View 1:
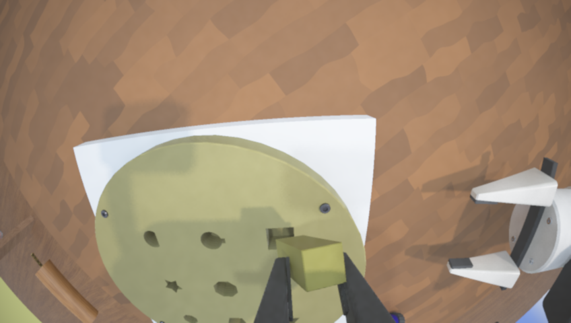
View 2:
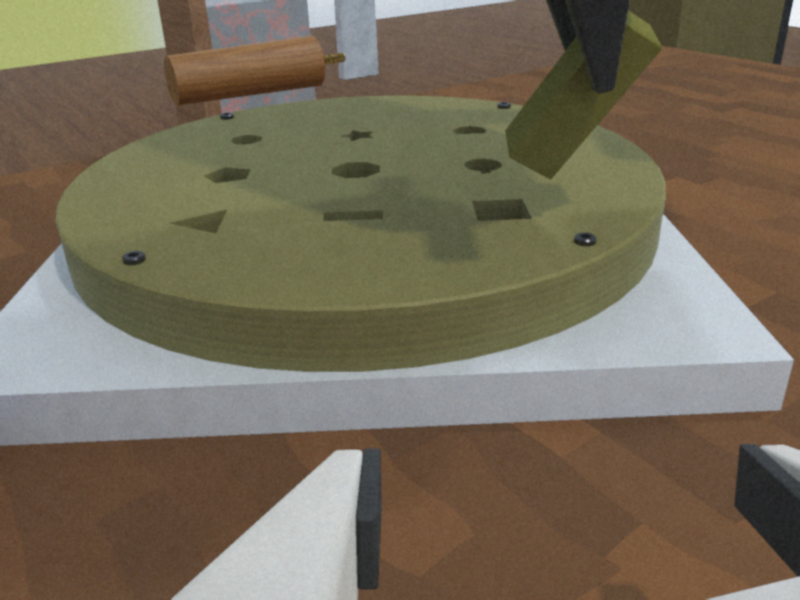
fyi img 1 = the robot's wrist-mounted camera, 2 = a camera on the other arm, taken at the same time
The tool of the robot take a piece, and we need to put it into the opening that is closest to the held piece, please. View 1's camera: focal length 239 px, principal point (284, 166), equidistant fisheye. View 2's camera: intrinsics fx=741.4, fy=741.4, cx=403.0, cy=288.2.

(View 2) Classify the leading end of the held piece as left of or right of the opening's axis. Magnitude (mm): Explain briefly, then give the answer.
Tip at (527, 155), opening at (500, 209)
Gap along the axis ≈ 17.2 mm
Pushed straight in, it lands at (523, 215)
Its miss has a component of 23.3 px right
Scale that way ≈ 3.63 px/mm
Offset = 23.3 / 3.63 = 6.4 mm
Answer: 6.4 mm right

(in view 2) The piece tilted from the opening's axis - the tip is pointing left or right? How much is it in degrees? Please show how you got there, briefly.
Tip at (527, 155)
30 mm back along its center line: (601, 62)
If it were straight, that would be at (533, 37)
The difference has a component of 69.3 px right
At about 4.2 px/mm, that's 69.3 / 4.2 = 16.5 mm
Its back end leans asin(16.5 / 30) = 33° that way, so its tip points left
Answer: 33° left

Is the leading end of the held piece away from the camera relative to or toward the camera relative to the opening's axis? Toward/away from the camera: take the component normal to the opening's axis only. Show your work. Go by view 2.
View 2: tip at (527, 155), opening at (500, 209)
View 1: tip at (291, 251), opening at (280, 238)
Let g be the gap along the axis, d the offset away from view 2's camera, and s the offset to the right in view 2
s ≈ 6.4 mm
In view 2 it looks 14.4 mm out along the axis: 0.93 g + 0.38 d - 0.01 s = 14.4
In view 1 it looks 4.9 mm across the axis (right is positive): -0.99 d + 0.13 s = 4.9
Solving: g = 17.2 mm, d = -4.1 mm
Answer: Toward

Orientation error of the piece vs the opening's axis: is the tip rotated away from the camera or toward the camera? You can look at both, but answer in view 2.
Away
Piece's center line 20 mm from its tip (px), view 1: (303, 257)
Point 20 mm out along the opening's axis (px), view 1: (281, 264)
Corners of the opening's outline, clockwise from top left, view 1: (265, 228), (293, 226), (294, 248), (268, 249)
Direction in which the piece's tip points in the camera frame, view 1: [-0.22, 0.22, 0.95]
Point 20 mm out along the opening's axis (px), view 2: (503, 140)
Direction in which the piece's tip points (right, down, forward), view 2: [-0.50, 0.64, 0.58]
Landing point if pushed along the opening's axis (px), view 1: (289, 230)

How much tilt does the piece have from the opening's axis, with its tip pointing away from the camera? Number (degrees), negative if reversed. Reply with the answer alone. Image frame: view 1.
32

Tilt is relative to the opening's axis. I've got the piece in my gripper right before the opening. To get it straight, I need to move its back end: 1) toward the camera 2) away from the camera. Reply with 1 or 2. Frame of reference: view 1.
2
